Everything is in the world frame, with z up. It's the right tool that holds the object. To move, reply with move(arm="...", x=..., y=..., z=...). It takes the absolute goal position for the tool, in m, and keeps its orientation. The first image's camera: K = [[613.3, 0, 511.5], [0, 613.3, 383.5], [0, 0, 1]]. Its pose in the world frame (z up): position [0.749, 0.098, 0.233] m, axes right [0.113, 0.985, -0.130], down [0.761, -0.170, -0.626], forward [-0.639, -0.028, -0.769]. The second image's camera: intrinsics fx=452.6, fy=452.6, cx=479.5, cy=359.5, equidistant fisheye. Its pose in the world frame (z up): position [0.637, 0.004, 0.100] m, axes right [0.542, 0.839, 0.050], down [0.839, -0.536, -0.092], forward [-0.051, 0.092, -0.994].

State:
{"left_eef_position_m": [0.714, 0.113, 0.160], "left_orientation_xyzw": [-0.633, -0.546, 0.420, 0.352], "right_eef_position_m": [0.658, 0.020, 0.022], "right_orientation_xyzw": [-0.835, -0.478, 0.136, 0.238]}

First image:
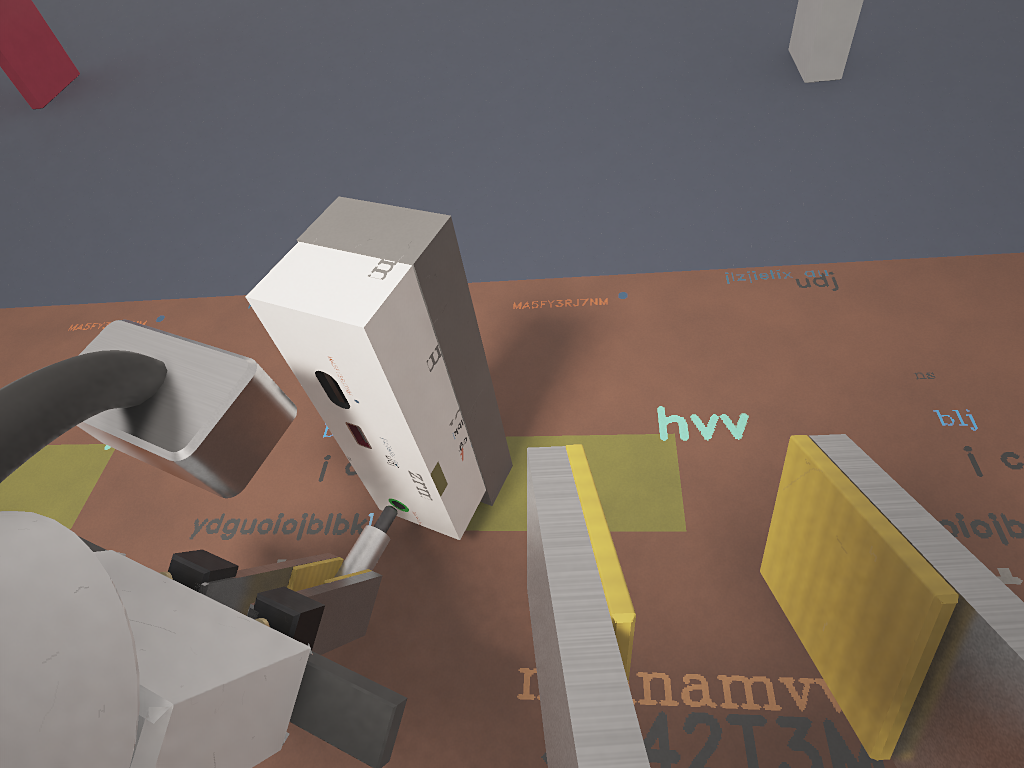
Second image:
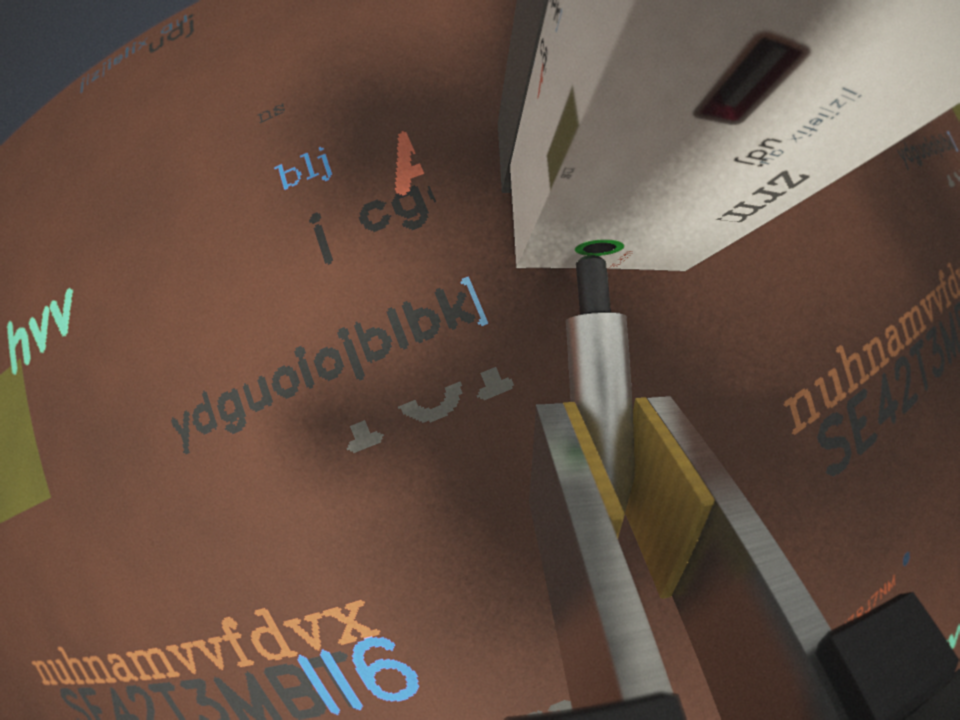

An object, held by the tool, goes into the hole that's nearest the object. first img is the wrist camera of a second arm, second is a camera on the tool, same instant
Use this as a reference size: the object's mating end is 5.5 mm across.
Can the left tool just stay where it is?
move(arm="left", x=0.714, y=0.113, z=0.160)
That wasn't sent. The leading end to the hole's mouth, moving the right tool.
move(arm="right", x=0.657, y=0.023, z=0.022)
